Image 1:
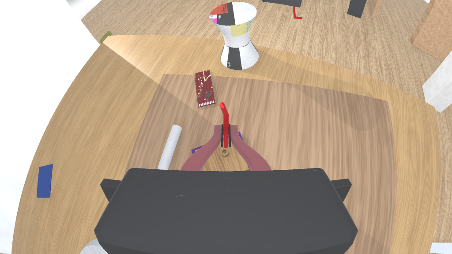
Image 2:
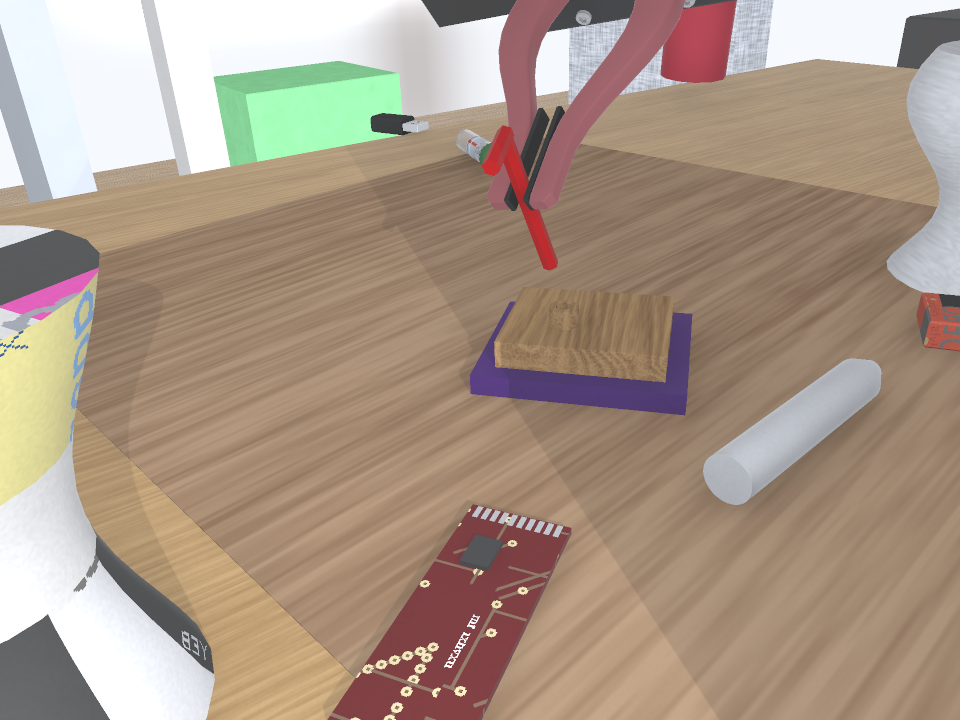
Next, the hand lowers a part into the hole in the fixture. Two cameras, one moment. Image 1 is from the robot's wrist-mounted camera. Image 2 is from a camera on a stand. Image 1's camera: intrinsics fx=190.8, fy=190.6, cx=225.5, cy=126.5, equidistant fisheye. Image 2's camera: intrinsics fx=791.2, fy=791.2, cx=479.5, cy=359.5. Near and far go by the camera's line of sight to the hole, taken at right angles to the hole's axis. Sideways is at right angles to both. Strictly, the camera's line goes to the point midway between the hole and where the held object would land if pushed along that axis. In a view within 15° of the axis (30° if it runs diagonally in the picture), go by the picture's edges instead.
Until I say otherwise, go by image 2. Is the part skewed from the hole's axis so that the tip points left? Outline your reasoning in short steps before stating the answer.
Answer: Tip at (551,266)
30 mm back along its center line: (516,171)
If it were straight, that would be at (551,156)
The difference has a component of 34.3 px left
At about 3.97 px/mm, that's 34.3 / 3.97 = 8.6 mm
Its back end leans asin(8.6 / 30) = 17° that way, so its tip points right
Answer: No

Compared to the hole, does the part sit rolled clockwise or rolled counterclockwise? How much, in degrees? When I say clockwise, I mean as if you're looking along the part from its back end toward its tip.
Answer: Hard to tell from this view: probably between 9 deg clockwise and 20 deg counterclockwise. I'd look again from closer, or from another side.

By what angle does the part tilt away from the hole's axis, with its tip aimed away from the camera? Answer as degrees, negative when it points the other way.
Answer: 14
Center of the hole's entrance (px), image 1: (224,151)
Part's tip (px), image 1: (225,146)
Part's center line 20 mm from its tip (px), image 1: (225,131)
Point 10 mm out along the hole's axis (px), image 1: (222,148)
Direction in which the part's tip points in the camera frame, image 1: [0.00, 0.70, 0.71]
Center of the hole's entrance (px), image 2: (563,306)
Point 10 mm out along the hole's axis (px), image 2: (564,272)
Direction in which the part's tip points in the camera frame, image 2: [0.35, 0.71, 0.61]
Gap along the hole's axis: 11.8 mm
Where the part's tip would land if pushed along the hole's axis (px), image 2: (551,305)
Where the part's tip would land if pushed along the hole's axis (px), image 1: (227,150)

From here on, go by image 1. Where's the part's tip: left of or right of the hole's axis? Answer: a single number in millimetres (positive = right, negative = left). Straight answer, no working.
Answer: 3.6

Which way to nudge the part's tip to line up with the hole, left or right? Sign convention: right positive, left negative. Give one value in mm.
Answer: -3.6
